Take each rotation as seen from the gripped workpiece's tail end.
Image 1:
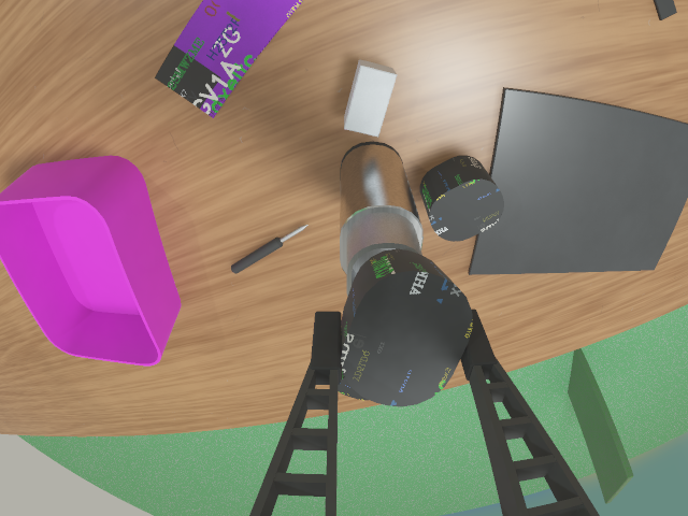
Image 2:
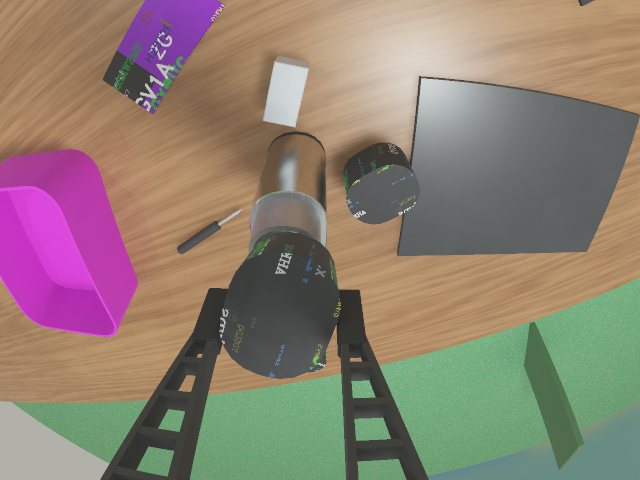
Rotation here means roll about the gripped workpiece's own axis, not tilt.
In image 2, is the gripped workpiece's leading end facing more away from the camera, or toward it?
Away

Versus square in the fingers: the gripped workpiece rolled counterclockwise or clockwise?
Clockwise
